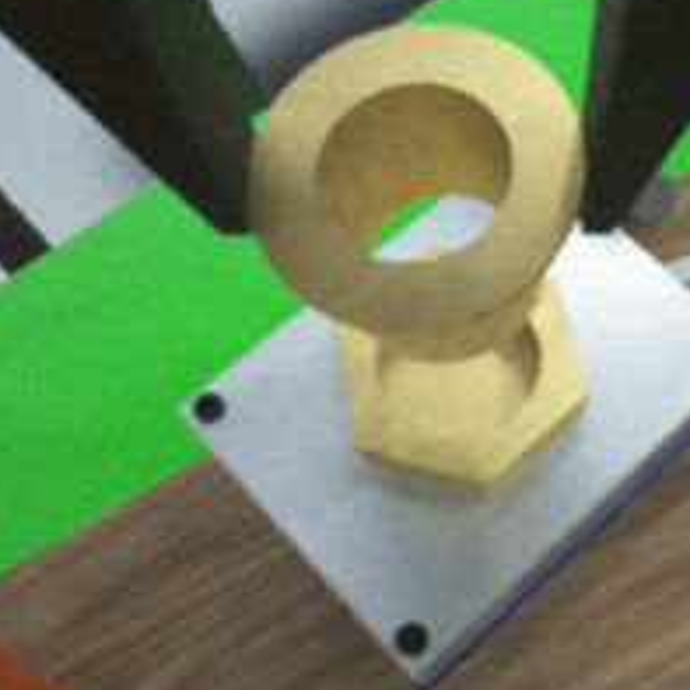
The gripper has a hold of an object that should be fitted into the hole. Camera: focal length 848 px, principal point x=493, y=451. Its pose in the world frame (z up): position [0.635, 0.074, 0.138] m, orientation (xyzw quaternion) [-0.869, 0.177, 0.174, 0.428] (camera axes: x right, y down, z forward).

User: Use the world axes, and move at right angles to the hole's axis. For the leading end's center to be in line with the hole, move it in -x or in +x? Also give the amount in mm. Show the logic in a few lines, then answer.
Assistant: Move right ≈ 0.1 mm, along [0.93, -0.05, -0.36]
Move away from the camera ≈ 0.1 mm, along [0.25, 0.81, 0.53]
x: 0.1 × 0.93 + 0.1 × 0.25 = 0.1 mm
Final answer: 0.1 mm +x
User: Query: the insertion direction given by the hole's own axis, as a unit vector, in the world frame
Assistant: [-0.26, 0.59, -0.77]
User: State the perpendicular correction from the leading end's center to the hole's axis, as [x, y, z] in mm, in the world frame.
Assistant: [0.1, 0.1, 0.0]
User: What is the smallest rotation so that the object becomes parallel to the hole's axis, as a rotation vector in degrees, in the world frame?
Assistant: [-2, 4, 3]
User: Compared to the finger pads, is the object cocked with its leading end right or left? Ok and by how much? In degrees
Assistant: 5° right
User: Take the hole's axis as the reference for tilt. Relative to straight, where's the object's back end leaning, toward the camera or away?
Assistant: It's leaning toward the camera.
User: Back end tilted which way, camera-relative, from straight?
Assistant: Toward the camera.
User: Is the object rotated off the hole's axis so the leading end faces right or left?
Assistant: Right
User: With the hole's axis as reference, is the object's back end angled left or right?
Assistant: Left
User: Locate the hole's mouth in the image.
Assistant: x=458, y=358
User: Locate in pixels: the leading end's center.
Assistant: x=443, y=267
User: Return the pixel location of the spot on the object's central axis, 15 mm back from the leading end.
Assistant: x=429, y=220
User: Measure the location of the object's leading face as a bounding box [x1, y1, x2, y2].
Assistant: [343, 177, 545, 363]
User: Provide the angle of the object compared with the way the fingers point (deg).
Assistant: 7
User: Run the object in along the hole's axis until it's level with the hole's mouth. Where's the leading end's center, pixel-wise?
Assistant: x=458, y=359
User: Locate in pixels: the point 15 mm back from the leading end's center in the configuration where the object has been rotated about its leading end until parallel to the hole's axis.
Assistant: x=435, y=214
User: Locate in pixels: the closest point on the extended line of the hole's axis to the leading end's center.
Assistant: x=444, y=266
